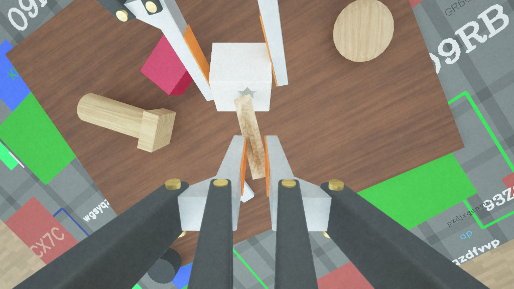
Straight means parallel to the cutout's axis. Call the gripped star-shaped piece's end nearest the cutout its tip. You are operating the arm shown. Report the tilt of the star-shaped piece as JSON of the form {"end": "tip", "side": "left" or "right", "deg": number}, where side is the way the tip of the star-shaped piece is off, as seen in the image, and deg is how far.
{"end": "tip", "side": "left", "deg": 15}

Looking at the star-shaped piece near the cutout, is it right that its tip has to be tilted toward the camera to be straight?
No

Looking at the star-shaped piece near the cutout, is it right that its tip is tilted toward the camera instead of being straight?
Yes

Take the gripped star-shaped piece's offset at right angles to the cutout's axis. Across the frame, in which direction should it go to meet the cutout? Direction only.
right

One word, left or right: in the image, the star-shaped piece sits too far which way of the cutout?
left

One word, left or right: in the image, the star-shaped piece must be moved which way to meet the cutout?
right
